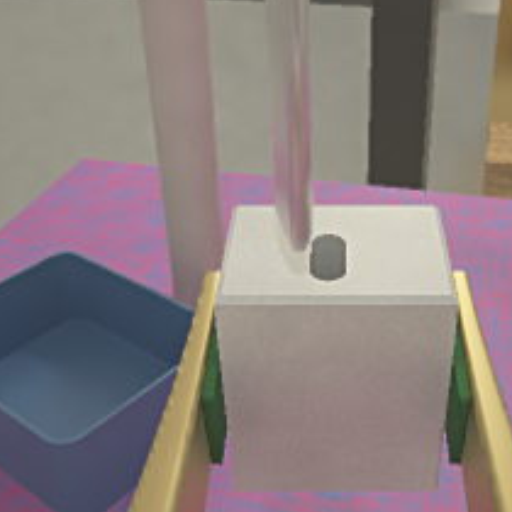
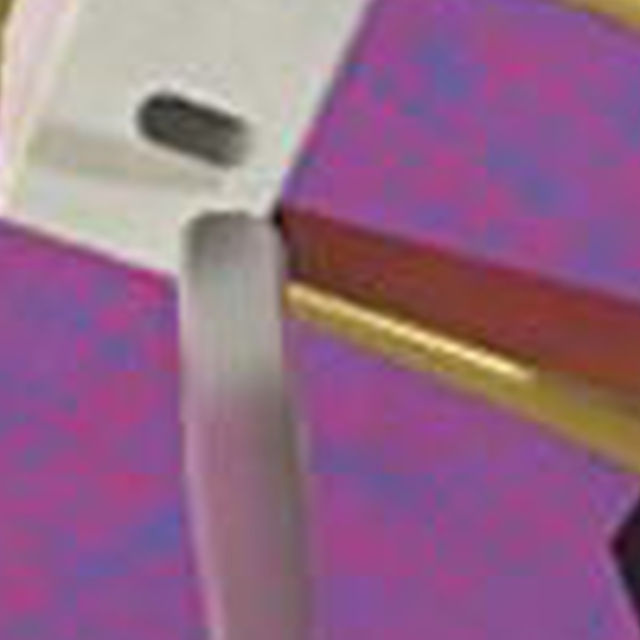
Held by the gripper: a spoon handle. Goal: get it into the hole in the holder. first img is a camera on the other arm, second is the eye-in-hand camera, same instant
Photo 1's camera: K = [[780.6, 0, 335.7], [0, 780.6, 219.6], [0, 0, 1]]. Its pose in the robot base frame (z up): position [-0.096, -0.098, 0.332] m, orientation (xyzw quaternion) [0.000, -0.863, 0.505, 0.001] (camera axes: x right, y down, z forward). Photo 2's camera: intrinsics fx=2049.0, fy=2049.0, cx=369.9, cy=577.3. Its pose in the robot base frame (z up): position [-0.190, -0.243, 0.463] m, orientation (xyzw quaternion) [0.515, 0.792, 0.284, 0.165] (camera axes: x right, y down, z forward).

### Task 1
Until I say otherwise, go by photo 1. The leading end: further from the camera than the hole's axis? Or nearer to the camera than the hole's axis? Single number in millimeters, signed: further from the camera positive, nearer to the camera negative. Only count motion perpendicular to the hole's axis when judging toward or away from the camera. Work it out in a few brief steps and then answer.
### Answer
Photo 1: leading end at (294, 241), hole at (328, 256)
Photo 2: leading end at (227, 221), hole at (197, 131)
Let g be the gap along the axis, d the offset away from photo 1's camera, and s the offset to the right in photo 1
s ≈ -5.5 mm
In photo 1 it looks 2.6 mm out along the axis: 0.81 g + 0.59 d + 0.01 s = 2.6
In photo 2 it looks 2.5 mm across the axis (right is positive): -0.92 d + 0.39 s = 2.5
Solving: g = 7.0 mm, d = -5.0 mm
Answer: -5.0
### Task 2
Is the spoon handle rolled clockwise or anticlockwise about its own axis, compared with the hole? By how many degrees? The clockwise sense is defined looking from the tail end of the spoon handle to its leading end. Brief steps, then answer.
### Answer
Across its leading end, its midline runs from (288, 242) to (301, 239)
Matched to the hole, that would run from (287, 241) to (302, 241)
So it's rolled about 19° anticlockwise
Answer: Anticlockwise, 19 deg
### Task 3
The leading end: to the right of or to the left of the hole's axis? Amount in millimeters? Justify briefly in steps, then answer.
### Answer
Leading end at (294, 241), hole at (328, 256)
Gap along the axis ≈ 7.0 mm
Pushed straight in, it lands at (296, 275)
Its miss has a component of 32.4 px to the left
Scale that way ≈ 5.86 px/mm
Offset = 32.4 / 5.86 = 5.5 mm
Answer: Left, 5.5 mm
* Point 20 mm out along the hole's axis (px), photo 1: (327, 155)
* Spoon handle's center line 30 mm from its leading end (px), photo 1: (288, 67)
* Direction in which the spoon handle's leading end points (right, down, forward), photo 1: [0.00, 0.83, 0.55]
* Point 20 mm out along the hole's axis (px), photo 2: (204, 226)
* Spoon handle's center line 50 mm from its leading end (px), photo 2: (252, 509)
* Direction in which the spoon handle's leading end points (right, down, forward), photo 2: [-0.10, -0.64, 0.76]
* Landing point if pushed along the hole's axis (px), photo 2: (224, 188)
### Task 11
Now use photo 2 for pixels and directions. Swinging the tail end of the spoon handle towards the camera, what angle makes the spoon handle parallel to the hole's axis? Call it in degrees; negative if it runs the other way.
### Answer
0
